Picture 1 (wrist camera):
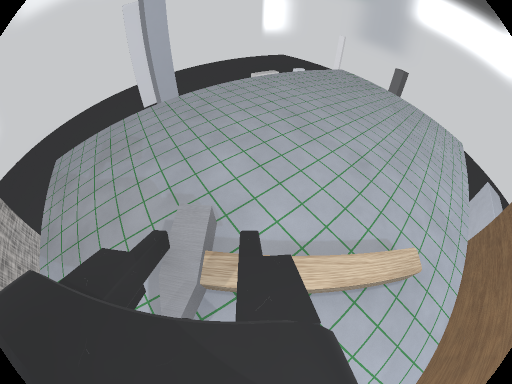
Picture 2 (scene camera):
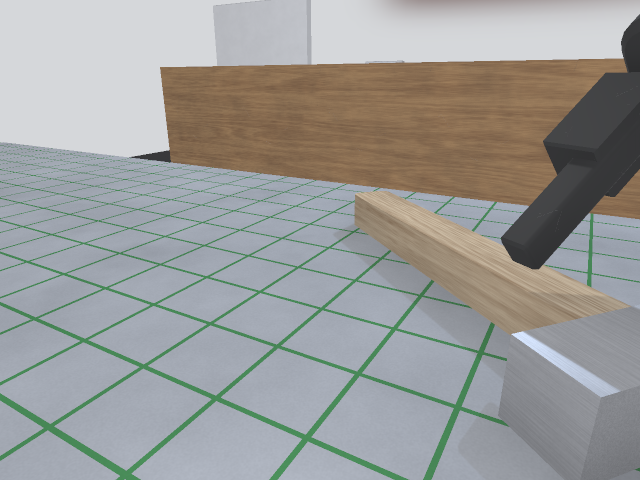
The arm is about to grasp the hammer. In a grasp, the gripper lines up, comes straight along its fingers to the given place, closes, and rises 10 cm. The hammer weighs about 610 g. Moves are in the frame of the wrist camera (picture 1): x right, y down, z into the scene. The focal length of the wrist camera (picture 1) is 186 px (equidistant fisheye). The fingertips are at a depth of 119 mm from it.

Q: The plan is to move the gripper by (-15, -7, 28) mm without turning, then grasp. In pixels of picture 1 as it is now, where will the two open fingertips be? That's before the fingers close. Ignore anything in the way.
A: (167, 221) and (224, 221)

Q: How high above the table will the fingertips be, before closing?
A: 19 mm

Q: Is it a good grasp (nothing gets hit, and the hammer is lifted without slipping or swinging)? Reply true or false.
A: true

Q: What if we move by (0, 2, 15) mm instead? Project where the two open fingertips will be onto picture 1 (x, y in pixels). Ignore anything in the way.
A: (177, 237) and (242, 237)

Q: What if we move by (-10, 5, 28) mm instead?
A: (173, 236) and (231, 236)
